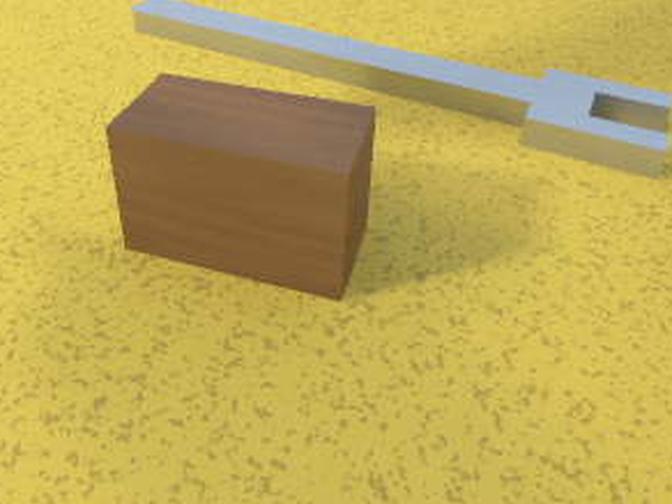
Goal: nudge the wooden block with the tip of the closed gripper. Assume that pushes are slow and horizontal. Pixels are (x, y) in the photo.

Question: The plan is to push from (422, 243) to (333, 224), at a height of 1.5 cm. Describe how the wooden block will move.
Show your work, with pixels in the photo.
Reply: In the photo, it goes mostly left.
The center of mass is at (246, 180). Projected to the push's height, it's at (247, 207).
The push's line passes through the center of mass.
Pushing left, through the center of mass, slides it with almost no turn.
Answer: It slides along with almost no turn.
